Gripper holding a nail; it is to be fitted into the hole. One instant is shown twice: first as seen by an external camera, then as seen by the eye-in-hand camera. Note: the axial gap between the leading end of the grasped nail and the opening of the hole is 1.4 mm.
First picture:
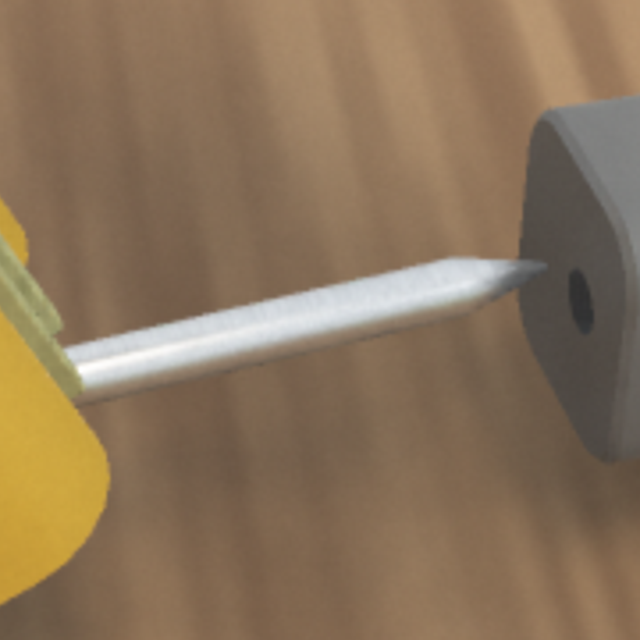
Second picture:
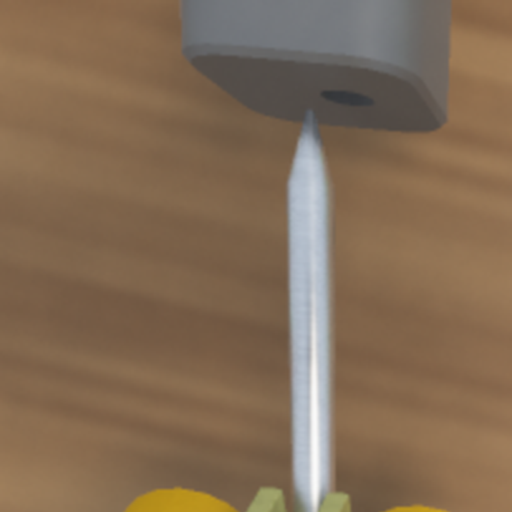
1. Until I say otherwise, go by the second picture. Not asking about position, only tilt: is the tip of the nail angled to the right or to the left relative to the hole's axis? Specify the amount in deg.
1° left
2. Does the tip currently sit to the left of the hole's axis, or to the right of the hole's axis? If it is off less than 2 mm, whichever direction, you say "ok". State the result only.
left
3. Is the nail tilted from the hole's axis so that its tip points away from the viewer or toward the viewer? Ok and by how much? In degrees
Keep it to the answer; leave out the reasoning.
5° toward
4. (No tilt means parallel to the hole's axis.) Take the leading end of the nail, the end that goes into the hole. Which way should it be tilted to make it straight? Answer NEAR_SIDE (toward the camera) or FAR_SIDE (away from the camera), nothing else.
FAR_SIDE
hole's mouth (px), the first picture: (580, 301)
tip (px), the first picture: (545, 266)
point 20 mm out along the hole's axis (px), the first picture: (291, 351)
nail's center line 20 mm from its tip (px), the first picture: (257, 334)
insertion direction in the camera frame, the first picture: [0.96, -0.14, 0.23]
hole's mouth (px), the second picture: (347, 98)
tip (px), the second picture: (310, 110)
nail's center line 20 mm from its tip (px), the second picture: (312, 352)
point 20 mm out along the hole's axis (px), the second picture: (343, 339)
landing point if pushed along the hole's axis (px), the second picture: (310, 92)
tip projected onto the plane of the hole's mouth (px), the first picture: (566, 263)
